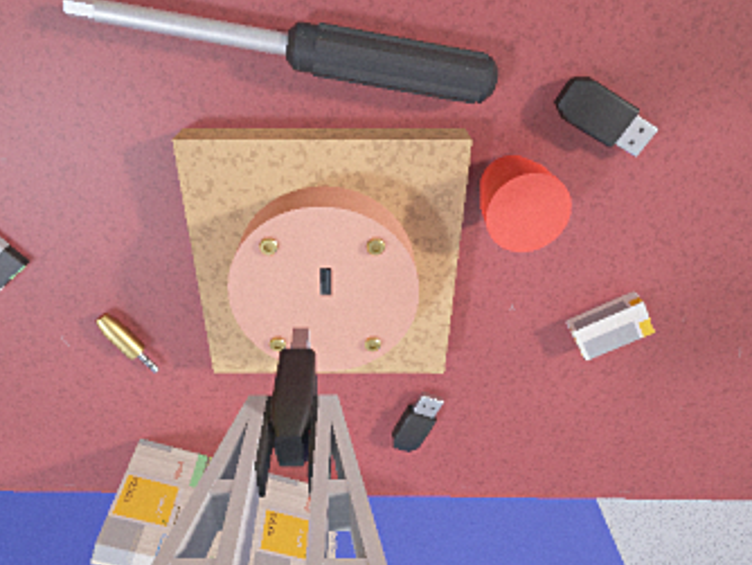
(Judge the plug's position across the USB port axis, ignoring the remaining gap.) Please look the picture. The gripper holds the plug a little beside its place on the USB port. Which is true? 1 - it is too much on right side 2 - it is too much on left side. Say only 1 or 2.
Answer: 2
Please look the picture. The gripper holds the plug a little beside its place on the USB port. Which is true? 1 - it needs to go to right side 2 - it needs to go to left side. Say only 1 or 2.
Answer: 1
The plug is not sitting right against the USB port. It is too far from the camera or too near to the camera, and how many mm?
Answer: Too near to the camera, by 16.0 mm.
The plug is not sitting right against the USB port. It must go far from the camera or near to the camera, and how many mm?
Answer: Far from the camera, by 16.0 mm.
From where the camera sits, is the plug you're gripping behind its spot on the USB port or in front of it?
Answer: In front
